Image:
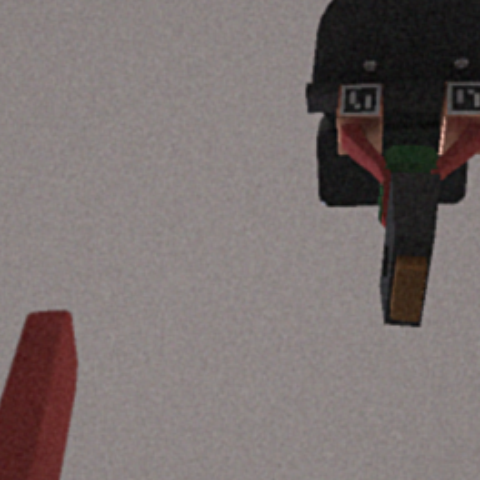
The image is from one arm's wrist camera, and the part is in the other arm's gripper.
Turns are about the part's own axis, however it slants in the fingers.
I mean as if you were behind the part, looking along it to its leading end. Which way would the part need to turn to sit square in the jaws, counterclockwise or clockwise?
clockwise
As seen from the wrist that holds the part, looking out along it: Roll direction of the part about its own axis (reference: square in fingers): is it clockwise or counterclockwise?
counterclockwise
